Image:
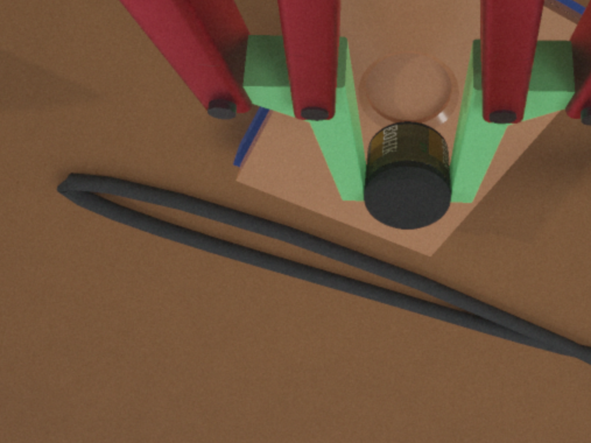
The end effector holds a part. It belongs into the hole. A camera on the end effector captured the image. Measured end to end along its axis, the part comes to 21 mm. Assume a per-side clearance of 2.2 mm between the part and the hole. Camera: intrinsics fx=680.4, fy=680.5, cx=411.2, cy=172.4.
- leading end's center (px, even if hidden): (408, 148)
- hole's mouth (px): (408, 94)
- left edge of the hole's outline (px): (365, 93)
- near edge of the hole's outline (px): (409, 56)
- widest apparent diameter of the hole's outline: 87 px
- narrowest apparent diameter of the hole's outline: 71 px
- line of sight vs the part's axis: 40°
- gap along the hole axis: 26.5 mm
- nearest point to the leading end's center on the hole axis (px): (407, 153)
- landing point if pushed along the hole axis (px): (409, 89)
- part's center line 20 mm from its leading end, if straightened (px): (407, 203)

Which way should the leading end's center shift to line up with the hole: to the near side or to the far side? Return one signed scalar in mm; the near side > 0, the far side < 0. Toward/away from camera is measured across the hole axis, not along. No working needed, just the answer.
-1.7

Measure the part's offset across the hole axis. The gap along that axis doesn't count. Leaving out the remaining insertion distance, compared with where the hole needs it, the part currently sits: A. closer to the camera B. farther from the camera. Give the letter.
A

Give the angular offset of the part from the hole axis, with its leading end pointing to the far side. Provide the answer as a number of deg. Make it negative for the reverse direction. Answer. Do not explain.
0
